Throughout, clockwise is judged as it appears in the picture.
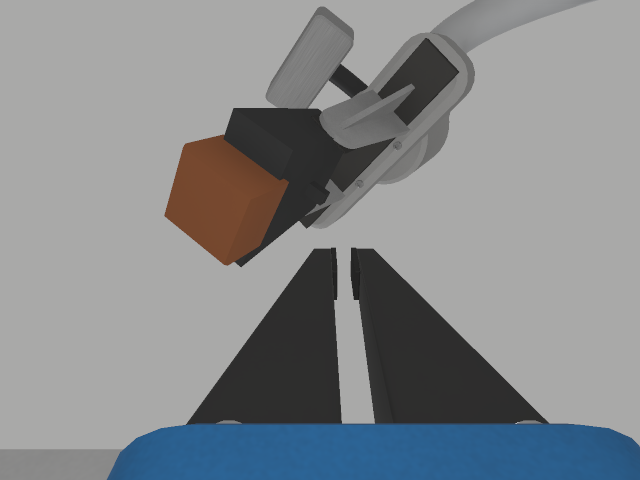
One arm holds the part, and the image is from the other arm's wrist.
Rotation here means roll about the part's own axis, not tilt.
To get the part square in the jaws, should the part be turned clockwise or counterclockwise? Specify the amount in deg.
clockwise, 14 degrees
